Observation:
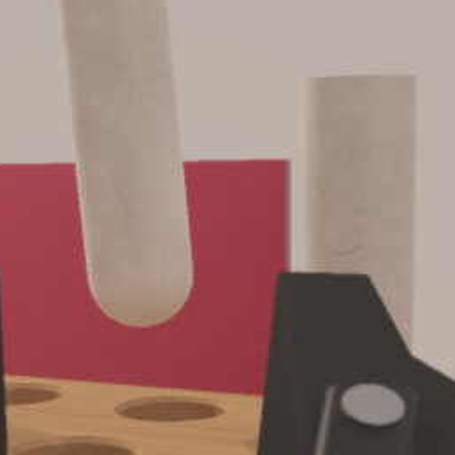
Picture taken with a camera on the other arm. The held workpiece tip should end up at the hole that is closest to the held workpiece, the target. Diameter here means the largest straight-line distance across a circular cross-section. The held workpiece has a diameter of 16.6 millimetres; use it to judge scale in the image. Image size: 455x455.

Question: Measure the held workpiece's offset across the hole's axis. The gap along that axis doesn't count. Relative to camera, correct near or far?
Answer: Far
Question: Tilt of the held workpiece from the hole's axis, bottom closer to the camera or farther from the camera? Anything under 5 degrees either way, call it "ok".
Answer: ok
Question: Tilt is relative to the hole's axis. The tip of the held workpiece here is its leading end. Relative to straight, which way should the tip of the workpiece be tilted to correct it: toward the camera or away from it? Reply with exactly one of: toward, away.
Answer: toward
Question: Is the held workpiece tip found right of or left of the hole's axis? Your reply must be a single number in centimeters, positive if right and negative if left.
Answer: -0.40
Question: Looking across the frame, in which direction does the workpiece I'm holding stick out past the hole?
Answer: To the left.
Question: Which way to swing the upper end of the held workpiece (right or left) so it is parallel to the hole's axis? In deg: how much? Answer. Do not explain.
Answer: right, 5 degrees
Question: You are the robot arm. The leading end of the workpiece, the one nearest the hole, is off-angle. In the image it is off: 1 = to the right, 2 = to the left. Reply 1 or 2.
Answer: 1
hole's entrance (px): [172, 408]
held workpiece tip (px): [145, 324]
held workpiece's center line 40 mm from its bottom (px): [119, 68]
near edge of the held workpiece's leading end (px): [145, 326]
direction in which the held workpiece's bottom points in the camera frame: [0.10, 0.97, 0.20]
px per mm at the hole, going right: 6.1
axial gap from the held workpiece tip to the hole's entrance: 1.44 cm
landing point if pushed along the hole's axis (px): [147, 413]
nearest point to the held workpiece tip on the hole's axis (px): [170, 321]
